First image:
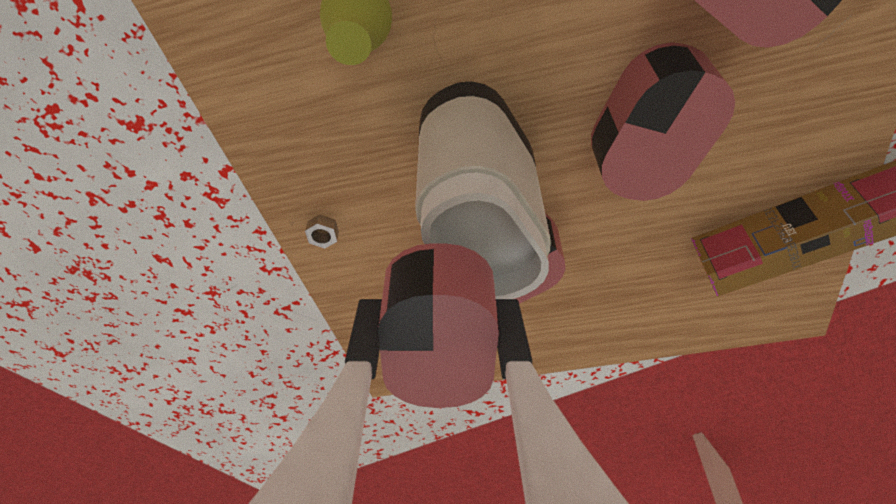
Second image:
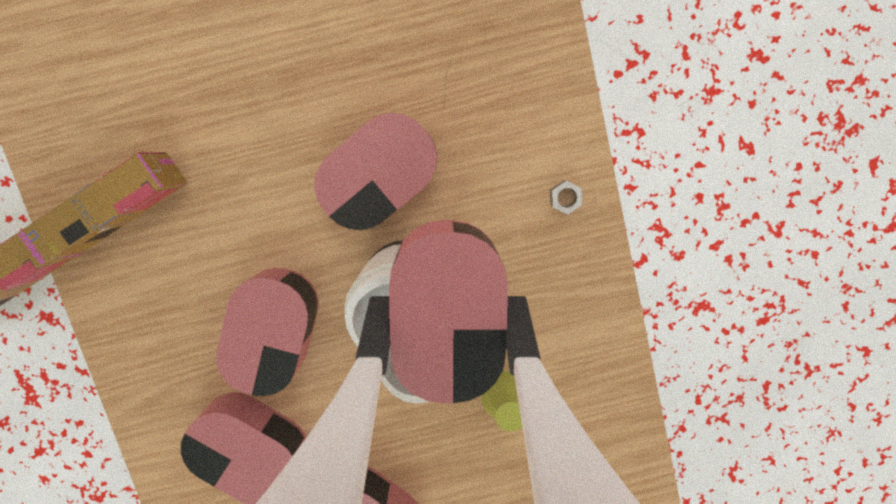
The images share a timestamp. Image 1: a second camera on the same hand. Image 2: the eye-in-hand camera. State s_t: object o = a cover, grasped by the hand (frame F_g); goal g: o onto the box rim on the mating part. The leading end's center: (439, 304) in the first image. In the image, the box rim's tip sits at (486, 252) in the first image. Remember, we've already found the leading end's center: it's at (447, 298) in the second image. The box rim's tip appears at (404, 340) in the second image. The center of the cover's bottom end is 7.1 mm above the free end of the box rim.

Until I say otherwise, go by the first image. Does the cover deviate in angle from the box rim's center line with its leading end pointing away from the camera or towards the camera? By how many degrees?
Away, 2°
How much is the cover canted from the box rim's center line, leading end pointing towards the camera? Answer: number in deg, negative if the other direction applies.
-2
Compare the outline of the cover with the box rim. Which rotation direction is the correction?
Counterclockwise
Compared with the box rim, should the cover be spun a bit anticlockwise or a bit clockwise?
anticlockwise
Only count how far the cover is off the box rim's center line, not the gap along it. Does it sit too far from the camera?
Yes.
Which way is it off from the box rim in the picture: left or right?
Left
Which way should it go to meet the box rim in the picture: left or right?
Right
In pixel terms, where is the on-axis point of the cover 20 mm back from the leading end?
(438, 352)
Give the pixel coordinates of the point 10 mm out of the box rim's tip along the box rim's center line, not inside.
(488, 274)
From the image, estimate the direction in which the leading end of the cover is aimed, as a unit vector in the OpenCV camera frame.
[0.01, -0.66, 0.75]
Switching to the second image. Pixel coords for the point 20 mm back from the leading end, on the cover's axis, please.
(448, 318)
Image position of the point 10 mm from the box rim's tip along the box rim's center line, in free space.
(402, 350)
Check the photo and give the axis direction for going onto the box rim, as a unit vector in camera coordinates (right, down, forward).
[-0.01, -0.18, 0.98]
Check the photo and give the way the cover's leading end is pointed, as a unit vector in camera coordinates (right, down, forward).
[-0.01, -0.22, 0.98]
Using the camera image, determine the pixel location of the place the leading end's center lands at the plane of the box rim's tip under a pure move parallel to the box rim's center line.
(447, 293)
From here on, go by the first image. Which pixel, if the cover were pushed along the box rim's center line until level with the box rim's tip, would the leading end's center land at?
(439, 288)
